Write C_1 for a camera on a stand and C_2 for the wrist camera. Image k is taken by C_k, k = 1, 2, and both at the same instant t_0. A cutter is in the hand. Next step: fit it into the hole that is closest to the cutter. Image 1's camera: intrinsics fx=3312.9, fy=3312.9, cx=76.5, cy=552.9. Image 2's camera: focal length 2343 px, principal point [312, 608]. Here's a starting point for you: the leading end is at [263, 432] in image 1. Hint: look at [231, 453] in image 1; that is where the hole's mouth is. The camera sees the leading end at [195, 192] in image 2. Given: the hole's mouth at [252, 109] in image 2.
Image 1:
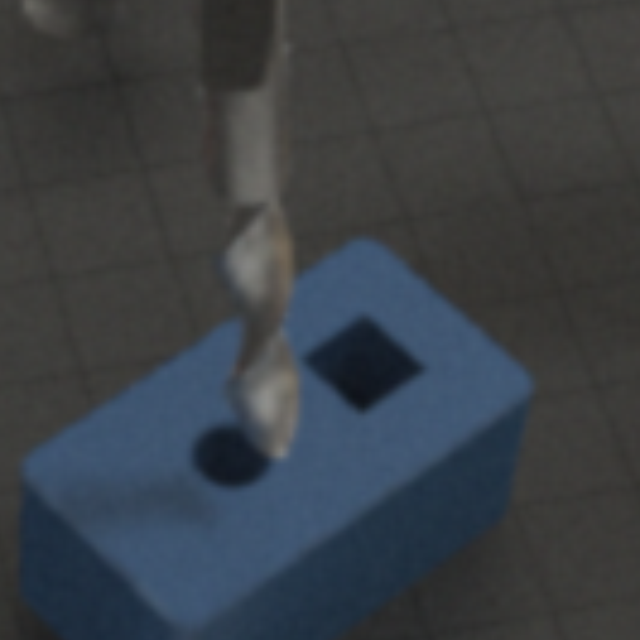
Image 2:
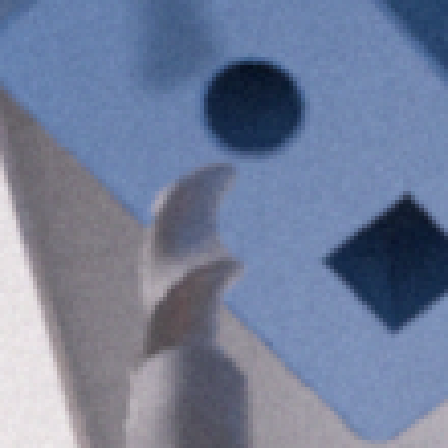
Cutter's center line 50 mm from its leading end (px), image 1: [244, 111]
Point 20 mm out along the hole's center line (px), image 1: [242, 342]
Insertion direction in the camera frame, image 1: [-0.02, 0.57, 0.82]
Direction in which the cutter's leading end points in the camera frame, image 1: [0.08, 0.59, 0.80]
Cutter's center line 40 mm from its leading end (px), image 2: [190, 393]
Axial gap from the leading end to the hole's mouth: 10.5 mm
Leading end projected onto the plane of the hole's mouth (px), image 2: [199, 139]
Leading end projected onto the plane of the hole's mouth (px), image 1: [256, 488]
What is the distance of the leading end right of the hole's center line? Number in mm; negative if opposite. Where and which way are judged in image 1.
3.2
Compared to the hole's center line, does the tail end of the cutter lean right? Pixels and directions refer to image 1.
No
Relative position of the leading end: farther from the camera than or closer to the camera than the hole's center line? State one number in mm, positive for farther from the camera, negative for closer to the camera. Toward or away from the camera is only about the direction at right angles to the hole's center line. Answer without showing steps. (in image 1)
-4.4
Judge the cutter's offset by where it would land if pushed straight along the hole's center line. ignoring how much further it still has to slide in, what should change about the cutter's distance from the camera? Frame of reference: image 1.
make it farther
